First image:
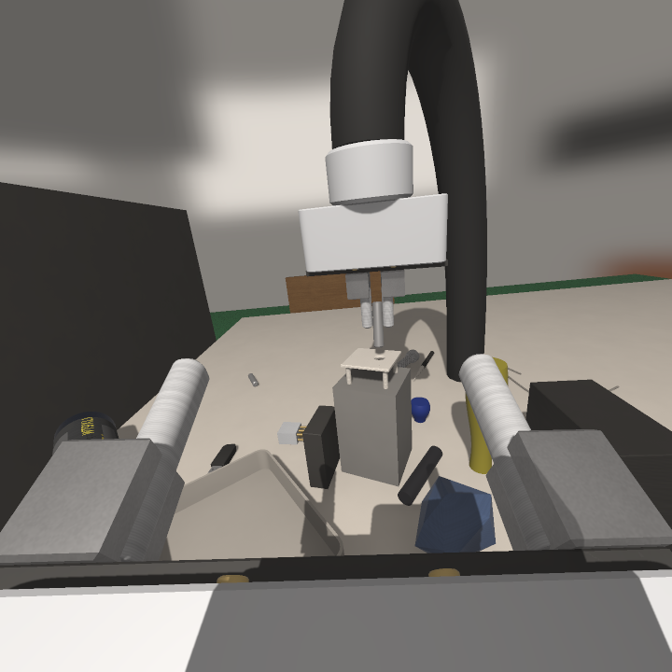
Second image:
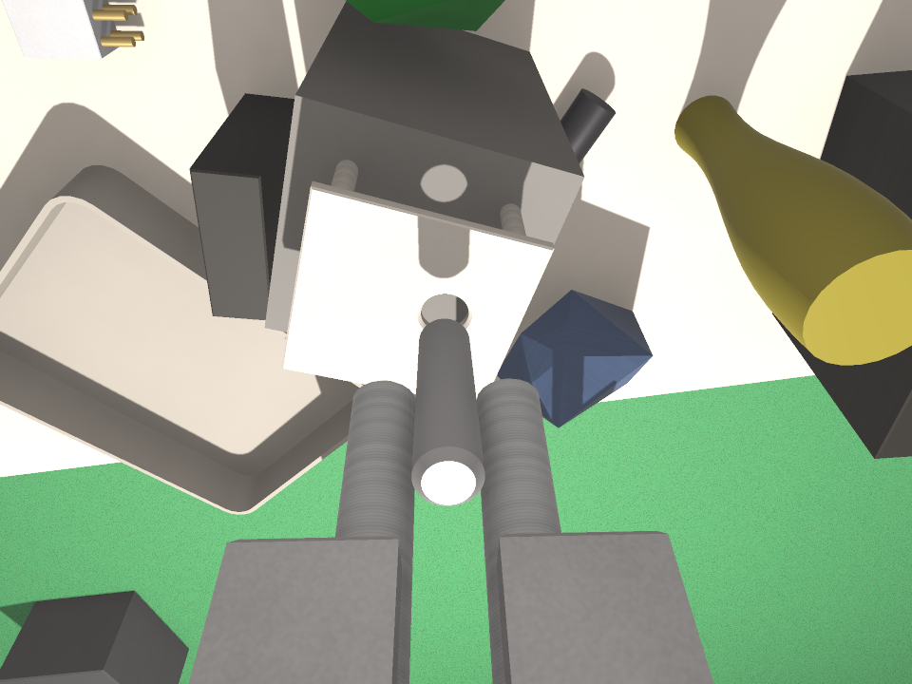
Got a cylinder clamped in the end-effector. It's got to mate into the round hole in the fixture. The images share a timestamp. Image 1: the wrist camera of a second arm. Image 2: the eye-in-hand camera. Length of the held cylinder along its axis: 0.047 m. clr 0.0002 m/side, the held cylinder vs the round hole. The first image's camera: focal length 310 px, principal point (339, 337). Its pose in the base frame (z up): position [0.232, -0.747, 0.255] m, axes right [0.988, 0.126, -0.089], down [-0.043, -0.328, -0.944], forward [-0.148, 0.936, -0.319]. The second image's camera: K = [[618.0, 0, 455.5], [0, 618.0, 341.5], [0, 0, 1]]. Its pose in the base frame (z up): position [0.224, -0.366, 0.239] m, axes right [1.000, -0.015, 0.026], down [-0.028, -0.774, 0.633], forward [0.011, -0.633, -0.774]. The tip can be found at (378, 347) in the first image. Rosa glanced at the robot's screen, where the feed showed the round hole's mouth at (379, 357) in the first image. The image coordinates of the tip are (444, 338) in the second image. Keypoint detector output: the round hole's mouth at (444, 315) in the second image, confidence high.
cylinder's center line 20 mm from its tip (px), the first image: (378, 327)
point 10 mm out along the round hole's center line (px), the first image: (379, 348)
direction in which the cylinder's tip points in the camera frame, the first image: [0.05, 0.99, 0.09]
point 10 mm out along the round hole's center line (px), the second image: (445, 344)
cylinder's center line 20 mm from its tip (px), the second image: (445, 387)
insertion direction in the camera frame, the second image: [-0.03, -0.63, 0.77]
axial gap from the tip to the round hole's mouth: 10.8 mm
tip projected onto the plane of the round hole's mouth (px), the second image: (443, 308)
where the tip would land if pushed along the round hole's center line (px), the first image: (379, 356)
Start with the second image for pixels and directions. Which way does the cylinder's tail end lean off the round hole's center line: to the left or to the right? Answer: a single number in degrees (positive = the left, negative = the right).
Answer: -0.3
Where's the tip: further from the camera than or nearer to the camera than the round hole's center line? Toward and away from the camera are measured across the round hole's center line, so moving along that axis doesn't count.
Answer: nearer
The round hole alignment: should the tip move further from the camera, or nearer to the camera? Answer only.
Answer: further
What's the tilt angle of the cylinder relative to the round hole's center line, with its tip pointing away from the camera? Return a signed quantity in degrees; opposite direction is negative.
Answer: 13.6
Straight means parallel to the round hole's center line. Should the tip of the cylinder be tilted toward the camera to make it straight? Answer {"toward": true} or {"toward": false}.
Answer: {"toward": true}
